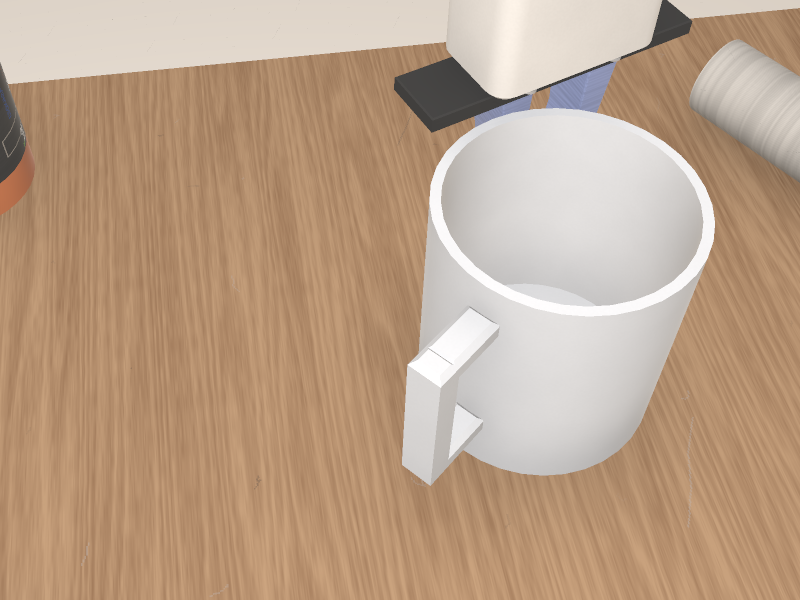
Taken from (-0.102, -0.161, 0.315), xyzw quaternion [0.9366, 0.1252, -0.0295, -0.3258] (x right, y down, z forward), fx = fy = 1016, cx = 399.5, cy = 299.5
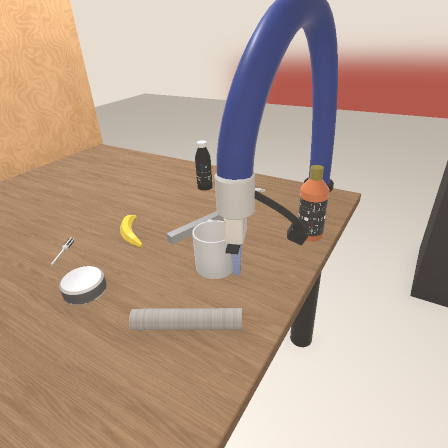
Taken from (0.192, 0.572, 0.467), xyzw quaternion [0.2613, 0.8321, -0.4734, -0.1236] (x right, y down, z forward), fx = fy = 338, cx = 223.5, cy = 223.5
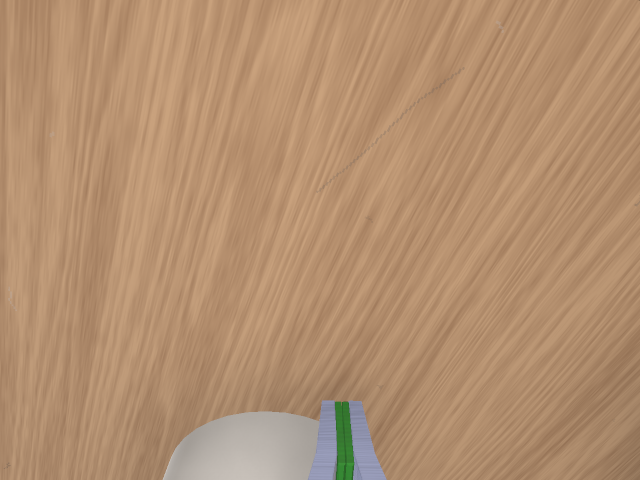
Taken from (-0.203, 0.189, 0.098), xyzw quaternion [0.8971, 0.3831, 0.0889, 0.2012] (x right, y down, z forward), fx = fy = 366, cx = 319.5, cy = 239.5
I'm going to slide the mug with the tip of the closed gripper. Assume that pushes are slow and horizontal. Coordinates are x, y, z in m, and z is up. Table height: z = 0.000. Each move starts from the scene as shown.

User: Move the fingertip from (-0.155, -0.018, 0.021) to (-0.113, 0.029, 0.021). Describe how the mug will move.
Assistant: It slides, and turns counterclockwise by about 15° (seen from above).

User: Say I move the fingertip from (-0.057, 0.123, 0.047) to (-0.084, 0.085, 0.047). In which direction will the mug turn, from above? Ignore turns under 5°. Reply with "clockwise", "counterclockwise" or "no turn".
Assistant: no turn

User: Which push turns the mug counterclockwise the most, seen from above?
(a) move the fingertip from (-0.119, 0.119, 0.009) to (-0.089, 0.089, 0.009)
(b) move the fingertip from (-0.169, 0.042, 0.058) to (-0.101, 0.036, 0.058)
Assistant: (b)

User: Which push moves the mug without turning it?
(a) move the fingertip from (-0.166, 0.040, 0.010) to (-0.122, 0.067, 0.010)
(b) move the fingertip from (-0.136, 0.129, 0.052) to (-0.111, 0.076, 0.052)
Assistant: (b)

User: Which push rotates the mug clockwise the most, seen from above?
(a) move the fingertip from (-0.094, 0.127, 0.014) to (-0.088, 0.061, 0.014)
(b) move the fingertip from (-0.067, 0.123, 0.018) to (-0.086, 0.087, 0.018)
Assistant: (a)
